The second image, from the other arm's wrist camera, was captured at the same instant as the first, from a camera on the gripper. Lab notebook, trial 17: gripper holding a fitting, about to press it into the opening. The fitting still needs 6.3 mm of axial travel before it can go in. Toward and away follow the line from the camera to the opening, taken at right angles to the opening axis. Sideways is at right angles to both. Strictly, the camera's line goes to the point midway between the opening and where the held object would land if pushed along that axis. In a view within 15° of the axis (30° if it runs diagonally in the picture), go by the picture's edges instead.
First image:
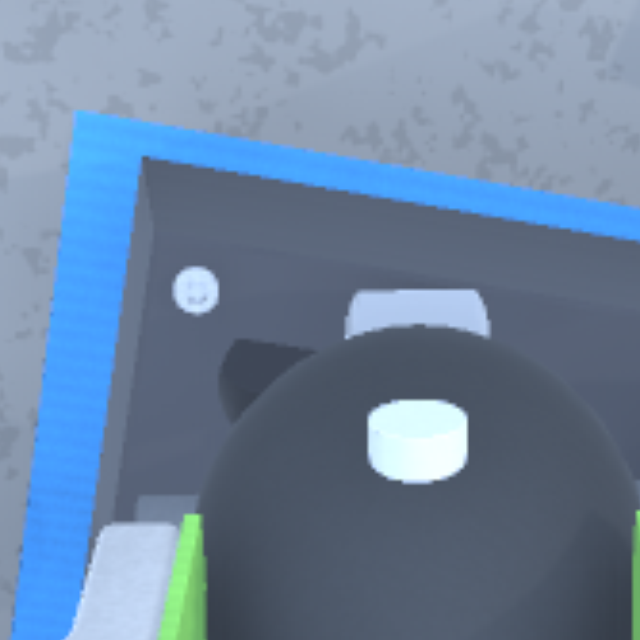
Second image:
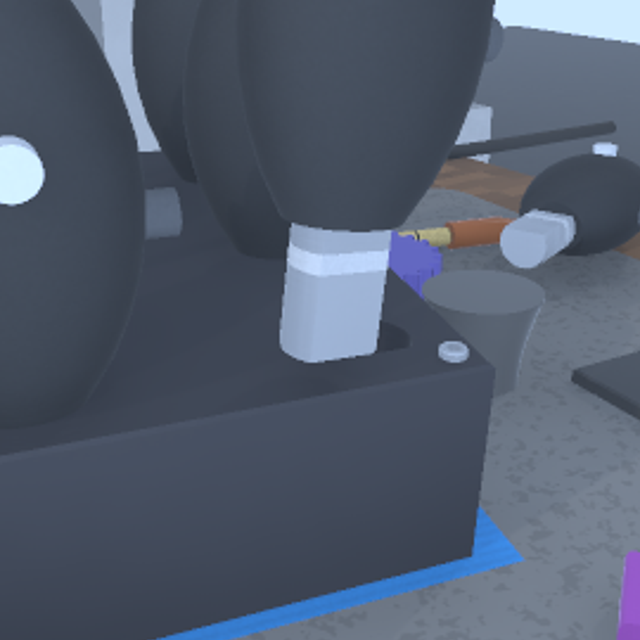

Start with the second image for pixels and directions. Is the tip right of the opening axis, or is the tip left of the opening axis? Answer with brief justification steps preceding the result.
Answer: Tip at (327, 348), opening at (367, 340)
Gap along the axis ≈ 6.3 mm
Pushed straight in, it lands at (325, 382)
Its miss has a component of 39.1 px left
Scale that way ≈ 5.85 px/mm
Offset = 39.1 / 5.85 = 6.7 mm
Final answer: Left

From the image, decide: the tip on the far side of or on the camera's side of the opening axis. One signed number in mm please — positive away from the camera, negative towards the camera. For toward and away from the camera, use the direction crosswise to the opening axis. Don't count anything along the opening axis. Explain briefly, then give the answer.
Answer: The second image: tip at (327, 348), opening at (367, 340)
The first image: tip at (417, 327), opening at (287, 385)
Let g be the gap along the axis, d the offset away from the second image's camera, and s the offset to the right in the second image
s ≈ -6.7 mm
In the second image it looks -1.8 mm out along the axis: 0.87 g + 0.49 d + 0.01 s = -1.8
In the first image it looks 15.8 mm across the axis (right is positive): -0.79 d - 0.61 s = 15.8
Solving: g = 6.4 mm, d = -14.8 mm
Final answer: -14.8

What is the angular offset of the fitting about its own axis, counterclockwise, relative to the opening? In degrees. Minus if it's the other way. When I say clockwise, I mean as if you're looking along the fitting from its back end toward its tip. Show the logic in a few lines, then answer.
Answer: Across its tip, its midline runs from (288, 354) to (363, 343)
Matched to the opening, that would run from (284, 350) to (368, 347)
So it's rolled about 12° counterclockwise
Final answer: 12

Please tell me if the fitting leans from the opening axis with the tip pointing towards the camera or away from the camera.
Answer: Towards

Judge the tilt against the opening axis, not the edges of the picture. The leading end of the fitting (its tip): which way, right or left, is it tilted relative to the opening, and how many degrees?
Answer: Left, 4°

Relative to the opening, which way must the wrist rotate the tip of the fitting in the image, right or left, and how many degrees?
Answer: Right, 4 degrees

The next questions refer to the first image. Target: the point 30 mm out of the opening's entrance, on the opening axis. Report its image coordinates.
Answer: (315, 473)

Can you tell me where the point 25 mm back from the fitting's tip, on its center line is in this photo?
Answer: (417, 418)

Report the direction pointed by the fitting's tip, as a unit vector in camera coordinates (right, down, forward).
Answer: [0.02, -0.57, 0.82]

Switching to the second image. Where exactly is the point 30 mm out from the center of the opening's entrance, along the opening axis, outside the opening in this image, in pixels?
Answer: (377, 181)

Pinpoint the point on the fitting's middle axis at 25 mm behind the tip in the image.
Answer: (345, 198)

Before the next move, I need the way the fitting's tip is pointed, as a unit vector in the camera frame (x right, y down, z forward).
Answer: [-0.11, 0.95, 0.29]

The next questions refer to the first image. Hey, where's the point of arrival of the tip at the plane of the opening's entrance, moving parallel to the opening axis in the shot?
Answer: (408, 312)
